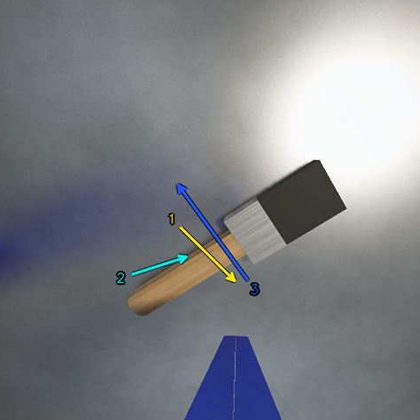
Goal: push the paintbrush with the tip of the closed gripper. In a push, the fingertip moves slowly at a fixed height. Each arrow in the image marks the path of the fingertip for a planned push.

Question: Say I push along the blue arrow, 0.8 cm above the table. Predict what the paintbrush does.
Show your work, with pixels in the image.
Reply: The push goes from [247, 279] to [178, 185].
In the image, it goes mostly up.
The center of mass is at [240, 240].
The push's line passes left of the center of mass.
Pushing up, left of the center of mass, turns it clockwise.
Answer: It slides, and turns clockwise by about 45° (seen from above).
